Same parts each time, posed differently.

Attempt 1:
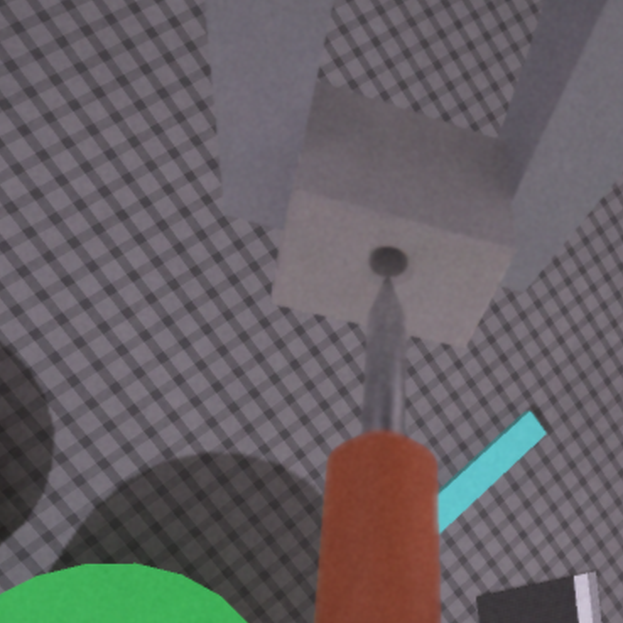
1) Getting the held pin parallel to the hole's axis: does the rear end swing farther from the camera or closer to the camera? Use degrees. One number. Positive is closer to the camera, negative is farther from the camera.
0

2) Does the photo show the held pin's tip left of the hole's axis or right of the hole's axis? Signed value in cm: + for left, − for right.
0.00

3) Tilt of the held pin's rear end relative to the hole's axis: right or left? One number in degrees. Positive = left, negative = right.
0

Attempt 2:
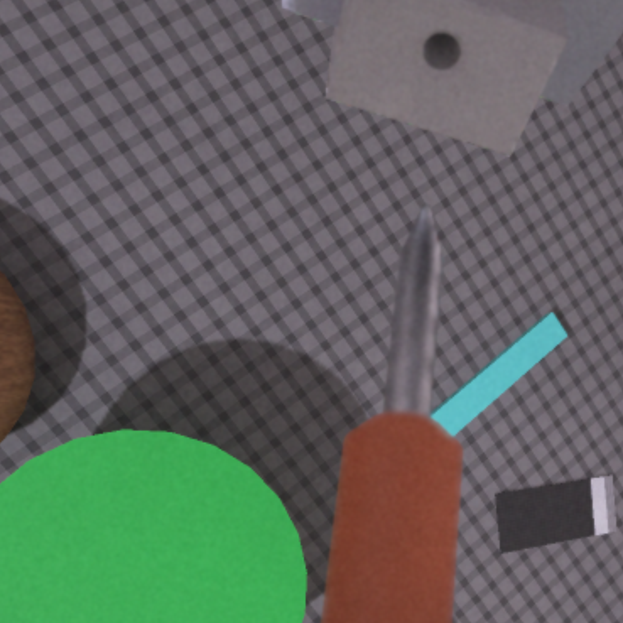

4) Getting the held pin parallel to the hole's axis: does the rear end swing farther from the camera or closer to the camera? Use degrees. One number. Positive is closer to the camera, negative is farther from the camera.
11

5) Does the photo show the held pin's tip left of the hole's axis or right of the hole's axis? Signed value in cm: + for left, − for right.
0.15

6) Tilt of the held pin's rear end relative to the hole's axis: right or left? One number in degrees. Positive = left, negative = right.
4

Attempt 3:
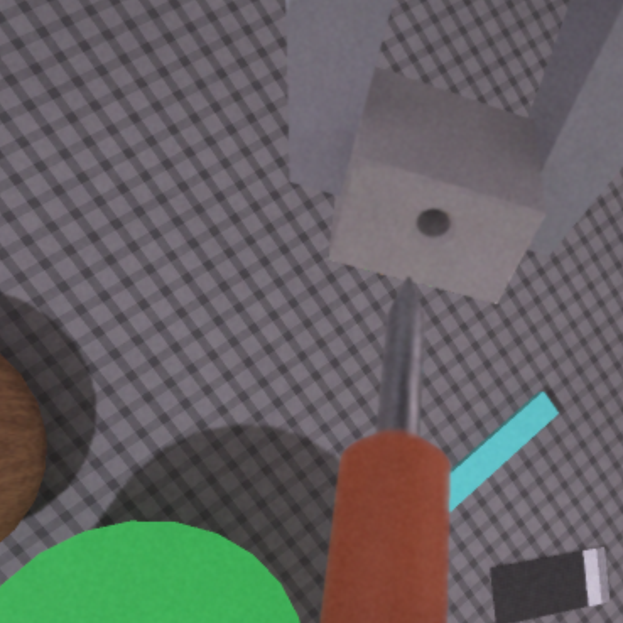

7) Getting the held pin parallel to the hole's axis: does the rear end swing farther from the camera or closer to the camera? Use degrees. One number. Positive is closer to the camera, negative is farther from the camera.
0

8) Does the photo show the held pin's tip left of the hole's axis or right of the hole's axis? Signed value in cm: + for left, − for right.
0.30

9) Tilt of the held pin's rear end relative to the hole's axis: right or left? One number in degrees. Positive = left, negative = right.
2

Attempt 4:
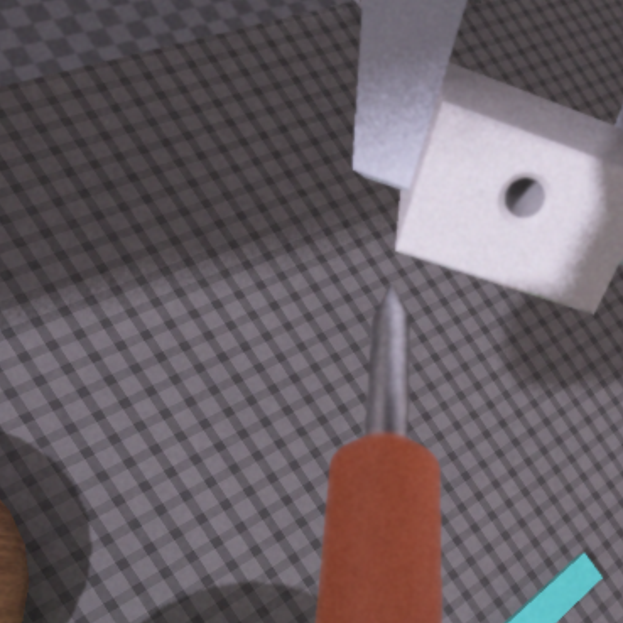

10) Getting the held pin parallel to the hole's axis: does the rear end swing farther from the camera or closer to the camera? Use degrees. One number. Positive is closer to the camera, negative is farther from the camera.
16

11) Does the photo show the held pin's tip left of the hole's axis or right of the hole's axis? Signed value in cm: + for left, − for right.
1.60

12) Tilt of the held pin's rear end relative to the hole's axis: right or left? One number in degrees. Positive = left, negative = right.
1

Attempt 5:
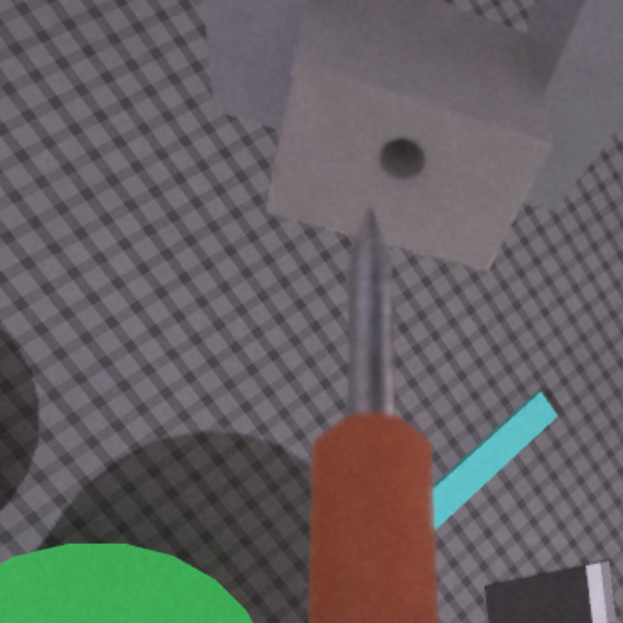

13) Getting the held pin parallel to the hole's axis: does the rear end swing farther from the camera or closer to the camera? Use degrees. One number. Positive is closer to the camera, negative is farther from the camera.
14

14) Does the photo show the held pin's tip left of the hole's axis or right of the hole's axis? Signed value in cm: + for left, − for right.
0.31

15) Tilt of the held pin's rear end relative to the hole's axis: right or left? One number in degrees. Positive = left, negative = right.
-3
